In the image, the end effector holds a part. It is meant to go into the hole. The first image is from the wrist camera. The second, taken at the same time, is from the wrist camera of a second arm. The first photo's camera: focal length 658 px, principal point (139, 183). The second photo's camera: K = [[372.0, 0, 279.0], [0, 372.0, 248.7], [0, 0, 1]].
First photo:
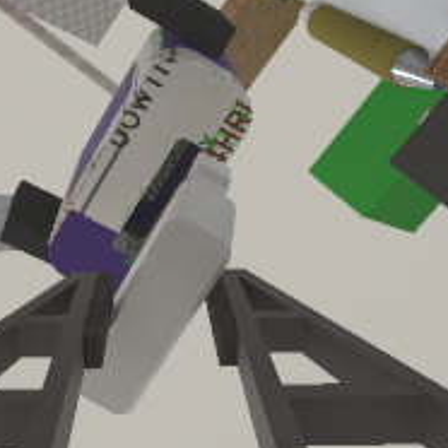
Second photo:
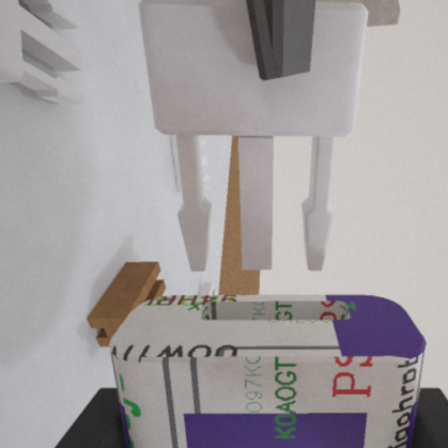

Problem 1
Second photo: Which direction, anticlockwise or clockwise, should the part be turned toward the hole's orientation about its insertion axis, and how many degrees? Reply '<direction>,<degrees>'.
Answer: clockwise,3
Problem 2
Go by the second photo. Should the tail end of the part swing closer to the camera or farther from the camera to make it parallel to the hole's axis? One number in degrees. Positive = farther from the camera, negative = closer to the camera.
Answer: 10
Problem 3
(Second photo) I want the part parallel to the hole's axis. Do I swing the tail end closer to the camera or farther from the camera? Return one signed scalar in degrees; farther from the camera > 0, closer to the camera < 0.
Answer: 10
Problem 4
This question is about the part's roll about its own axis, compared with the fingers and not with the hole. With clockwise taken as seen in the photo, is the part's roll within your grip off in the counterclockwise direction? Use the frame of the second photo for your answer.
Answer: No
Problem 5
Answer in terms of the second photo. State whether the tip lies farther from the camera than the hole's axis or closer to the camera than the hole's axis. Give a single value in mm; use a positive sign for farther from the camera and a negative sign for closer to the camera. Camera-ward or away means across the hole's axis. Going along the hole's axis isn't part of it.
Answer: 4
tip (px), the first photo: (183, 213)
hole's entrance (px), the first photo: (159, 201)
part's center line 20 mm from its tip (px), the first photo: (171, 250)
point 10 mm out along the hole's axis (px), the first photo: (160, 219)
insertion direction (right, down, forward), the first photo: [0.03, -0.37, 0.93]
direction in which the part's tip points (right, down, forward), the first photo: [0.18, -0.30, 0.94]
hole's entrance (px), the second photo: (275, 310)
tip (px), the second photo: (257, 262)
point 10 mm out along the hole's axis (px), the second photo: (275, 268)
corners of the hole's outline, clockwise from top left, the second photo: (205, 301), (344, 301), (351, 319), (198, 320)
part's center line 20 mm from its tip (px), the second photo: (256, 175)
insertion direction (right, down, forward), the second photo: [0.00, 0.94, 0.33]
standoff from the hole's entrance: 10 mm
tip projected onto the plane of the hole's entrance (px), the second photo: (258, 302)
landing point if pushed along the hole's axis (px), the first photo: (182, 195)
